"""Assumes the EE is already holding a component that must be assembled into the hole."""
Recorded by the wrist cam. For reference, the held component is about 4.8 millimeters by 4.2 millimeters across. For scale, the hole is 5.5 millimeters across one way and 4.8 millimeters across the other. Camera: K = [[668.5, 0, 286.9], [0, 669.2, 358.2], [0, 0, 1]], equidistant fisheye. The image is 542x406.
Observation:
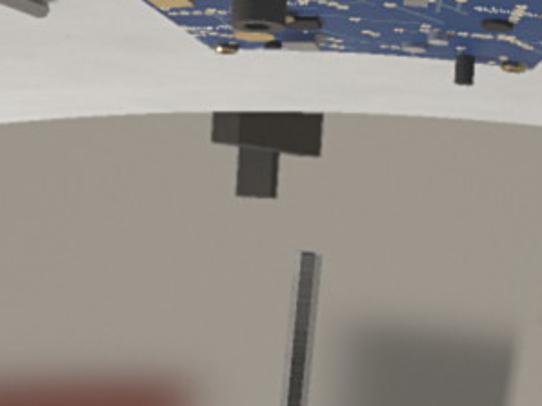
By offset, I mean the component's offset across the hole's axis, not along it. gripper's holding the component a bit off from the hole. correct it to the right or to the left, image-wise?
to the left
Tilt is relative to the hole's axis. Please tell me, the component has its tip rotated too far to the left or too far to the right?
Too far to the right.
